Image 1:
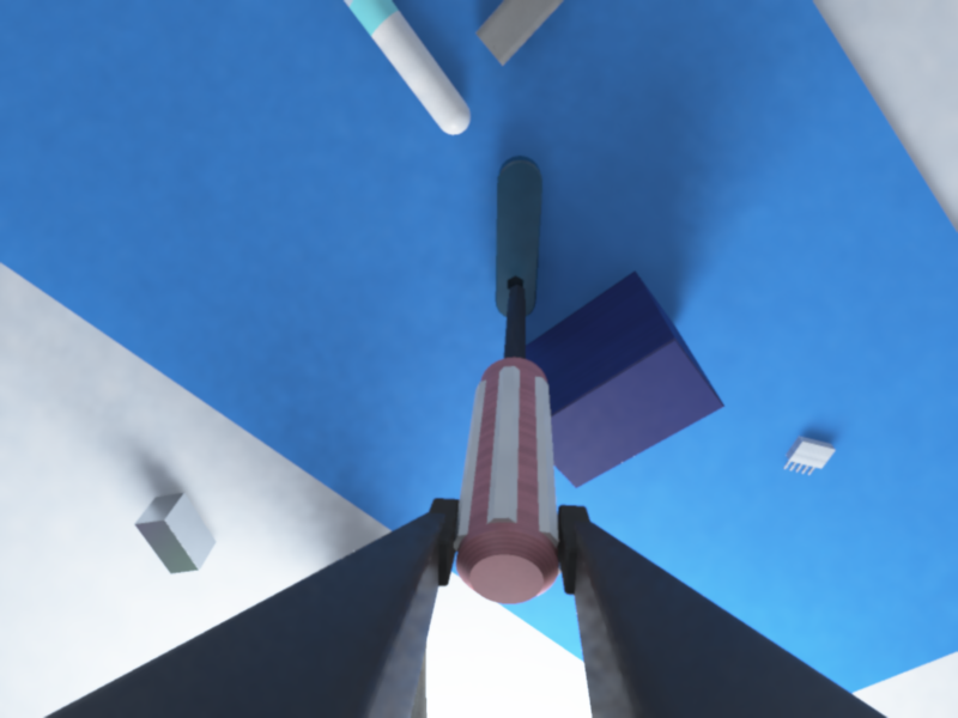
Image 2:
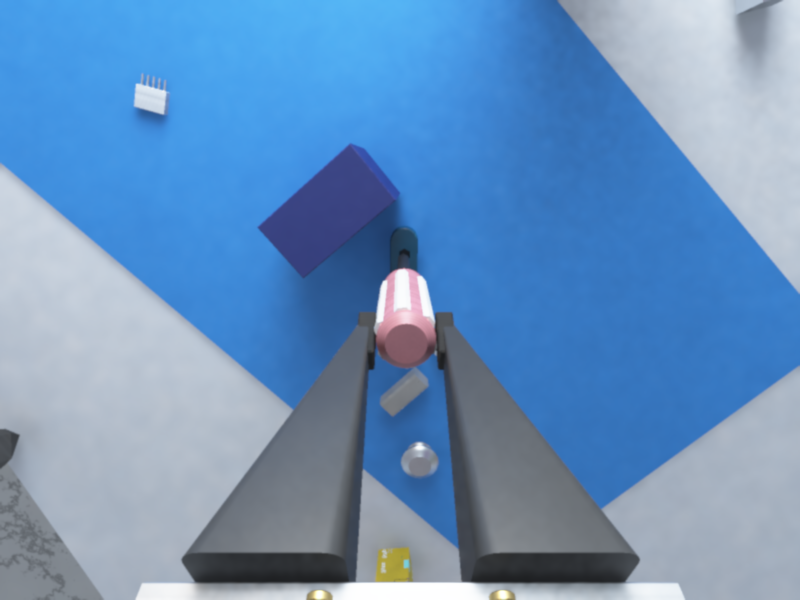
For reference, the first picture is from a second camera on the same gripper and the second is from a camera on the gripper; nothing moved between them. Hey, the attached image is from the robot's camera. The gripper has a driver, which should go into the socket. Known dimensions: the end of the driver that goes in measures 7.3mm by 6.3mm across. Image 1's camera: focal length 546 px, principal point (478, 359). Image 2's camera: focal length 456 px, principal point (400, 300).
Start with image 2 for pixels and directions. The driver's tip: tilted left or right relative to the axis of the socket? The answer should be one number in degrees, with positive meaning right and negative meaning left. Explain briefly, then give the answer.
Tip at (403, 259)
50 mm back along its center line: (403, 277)
If it were straight, that would be at (400, 277)
The difference has a component of 3.2 px right
At about 1.93 px/mm, that's 3.2 / 1.93 = 1.7 mm
Its back end leans asin(1.7 / 50) = 2° that way, so its tip points left
Answer: -2
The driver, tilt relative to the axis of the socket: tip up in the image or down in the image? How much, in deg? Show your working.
Tip at (403, 259)
50 mm back along its center line: (403, 277)
If it were straight, that would be at (400, 277)
The difference has a component of 0.1 px down in the image
At about 1.88 px/mm, that's 0.1 / 1.88 = 0.1 mm
Its back end leans asin(0.1 / 50) = 0° that way
Answer: 0°
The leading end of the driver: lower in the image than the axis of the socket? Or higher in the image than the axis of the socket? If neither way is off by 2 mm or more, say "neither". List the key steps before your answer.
Tip at (403, 259), socket at (404, 254)
Gap along the axis ≈ 10.8 mm
Pushed straight in, it lands at (403, 255)
Its miss has a component of 1.2 px down in the image
Scale that way ≈ 1.53 px/mm
Offset = 1.2 / 1.53 = 0.8 mm
Answer: neither
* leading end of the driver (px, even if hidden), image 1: (517, 292)
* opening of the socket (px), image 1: (515, 284)
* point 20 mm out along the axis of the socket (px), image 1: (516, 302)
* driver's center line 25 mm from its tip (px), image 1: (516, 317)
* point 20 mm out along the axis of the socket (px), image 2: (403, 260)
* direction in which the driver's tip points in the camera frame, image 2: [0.00, -0.28, 0.96]
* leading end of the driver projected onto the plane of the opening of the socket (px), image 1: (516, 282)
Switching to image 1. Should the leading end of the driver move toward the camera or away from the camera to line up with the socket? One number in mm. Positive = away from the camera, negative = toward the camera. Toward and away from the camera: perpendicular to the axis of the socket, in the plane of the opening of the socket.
0.7
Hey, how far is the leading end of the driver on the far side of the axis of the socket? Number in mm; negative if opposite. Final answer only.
-0.7
